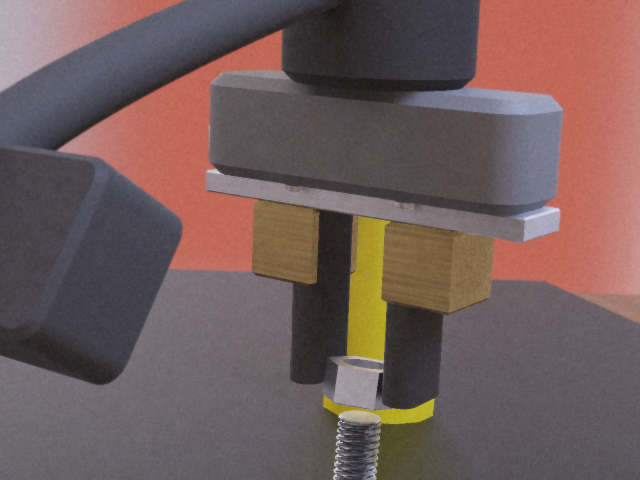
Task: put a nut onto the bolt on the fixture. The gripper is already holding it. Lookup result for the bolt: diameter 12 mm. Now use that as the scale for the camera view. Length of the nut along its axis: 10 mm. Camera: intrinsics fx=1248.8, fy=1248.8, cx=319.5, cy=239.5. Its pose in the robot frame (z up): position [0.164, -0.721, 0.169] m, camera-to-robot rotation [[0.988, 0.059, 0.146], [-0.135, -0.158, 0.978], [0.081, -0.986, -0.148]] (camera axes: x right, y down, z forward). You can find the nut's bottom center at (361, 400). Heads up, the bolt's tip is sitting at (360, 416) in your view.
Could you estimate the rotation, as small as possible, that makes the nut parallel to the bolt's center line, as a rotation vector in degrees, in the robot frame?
[3, -4, 0]
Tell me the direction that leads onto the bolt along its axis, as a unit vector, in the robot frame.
[0.00, 0.00, -1.00]
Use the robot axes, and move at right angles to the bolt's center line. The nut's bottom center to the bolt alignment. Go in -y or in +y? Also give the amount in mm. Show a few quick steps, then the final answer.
Move right ≈ 0.1 mm, along [0.98, -0.19, 0.00]
Move away from the camera ≈ -0.2 mm, along [0.19, 0.98, 0.00]
y: 0.1 × -0.19 + -0.2 × 0.98 = -0.2 mm
So: 0.2 mm -y
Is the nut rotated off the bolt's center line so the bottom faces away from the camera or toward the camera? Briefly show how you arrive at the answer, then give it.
Bottom at (361, 400)
10 mm back along its center line: (366, 364)
If it were straight, that would be at (364, 365)
The difference has a component of 0.6 px away from the camera
At about 0.9 px/mm, that's 0.6 / 0.9 = 0.7 mm
Its top leans asin(0.7 / 10) = 4° that way, so its bottom points toward the camera
So: toward
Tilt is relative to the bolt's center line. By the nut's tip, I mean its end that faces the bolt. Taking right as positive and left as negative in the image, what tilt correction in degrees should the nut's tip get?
3°
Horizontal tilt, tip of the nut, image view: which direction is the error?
Left
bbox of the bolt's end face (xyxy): [339, 410, 381, 422]
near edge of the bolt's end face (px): (359, 422)
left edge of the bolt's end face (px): (339, 414)
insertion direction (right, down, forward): [-0.08, 0.99, 0.15]
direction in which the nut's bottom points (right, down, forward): [-0.14, 0.99, 0.08]
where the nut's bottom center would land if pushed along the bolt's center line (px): (359, 416)
